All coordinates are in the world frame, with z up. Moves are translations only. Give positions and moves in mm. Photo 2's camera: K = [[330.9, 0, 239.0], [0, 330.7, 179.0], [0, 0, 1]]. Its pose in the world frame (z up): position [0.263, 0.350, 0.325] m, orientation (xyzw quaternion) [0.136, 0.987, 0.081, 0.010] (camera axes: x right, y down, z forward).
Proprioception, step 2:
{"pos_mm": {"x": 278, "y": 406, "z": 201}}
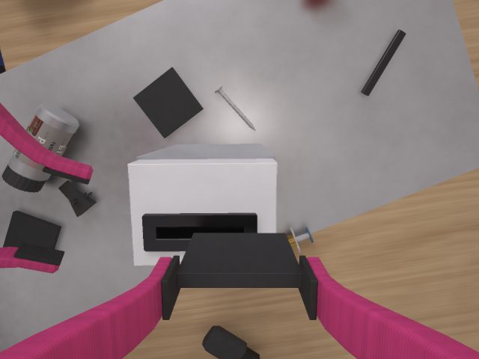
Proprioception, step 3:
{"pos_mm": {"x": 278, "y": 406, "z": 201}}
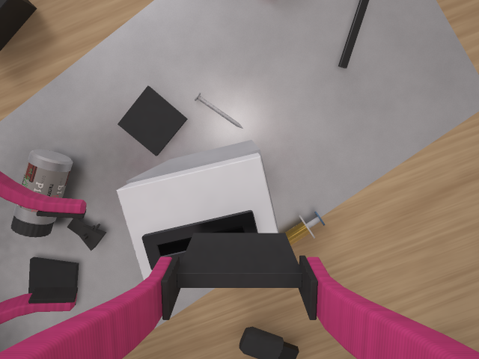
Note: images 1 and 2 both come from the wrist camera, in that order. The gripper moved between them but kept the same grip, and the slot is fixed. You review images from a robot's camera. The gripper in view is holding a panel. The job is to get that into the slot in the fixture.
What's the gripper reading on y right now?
406
